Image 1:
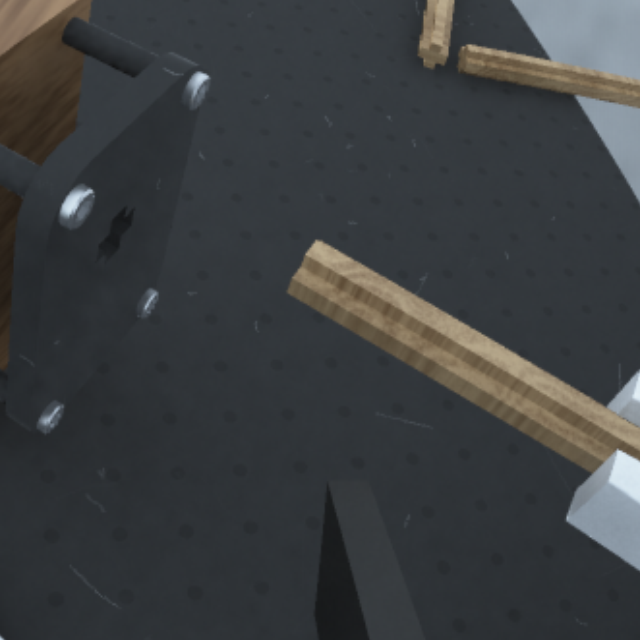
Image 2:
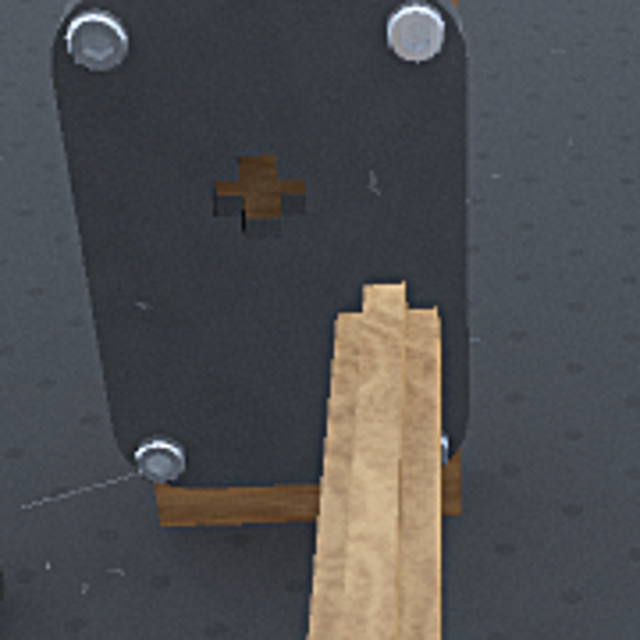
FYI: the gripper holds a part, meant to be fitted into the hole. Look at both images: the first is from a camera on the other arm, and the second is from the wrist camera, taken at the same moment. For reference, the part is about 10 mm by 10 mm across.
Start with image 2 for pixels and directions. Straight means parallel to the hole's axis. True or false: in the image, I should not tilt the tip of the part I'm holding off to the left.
False
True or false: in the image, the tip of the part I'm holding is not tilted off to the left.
True
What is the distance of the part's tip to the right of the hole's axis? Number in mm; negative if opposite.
14
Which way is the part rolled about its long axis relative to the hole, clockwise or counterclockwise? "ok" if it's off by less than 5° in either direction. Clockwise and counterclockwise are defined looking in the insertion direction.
ok
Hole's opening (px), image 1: (115, 235)
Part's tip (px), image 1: (303, 266)
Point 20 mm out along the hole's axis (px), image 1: (223, 295)
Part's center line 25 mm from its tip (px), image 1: (435, 343)
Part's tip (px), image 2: (389, 328)
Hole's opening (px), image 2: (258, 198)
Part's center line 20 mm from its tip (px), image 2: (384, 445)
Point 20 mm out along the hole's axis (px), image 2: (251, 289)
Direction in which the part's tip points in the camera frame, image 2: [-0.01, -0.63, 0.78]
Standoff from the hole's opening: 28 mm
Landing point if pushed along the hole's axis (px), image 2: (383, 197)
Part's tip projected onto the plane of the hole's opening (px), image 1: (159, 188)
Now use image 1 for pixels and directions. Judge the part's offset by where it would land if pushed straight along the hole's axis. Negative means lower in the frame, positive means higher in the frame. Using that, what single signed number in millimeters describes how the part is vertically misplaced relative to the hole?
+10 mm
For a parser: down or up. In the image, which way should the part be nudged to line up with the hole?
down
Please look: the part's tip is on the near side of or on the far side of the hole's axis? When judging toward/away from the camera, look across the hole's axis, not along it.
Far side
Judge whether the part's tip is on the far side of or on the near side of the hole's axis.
Far side
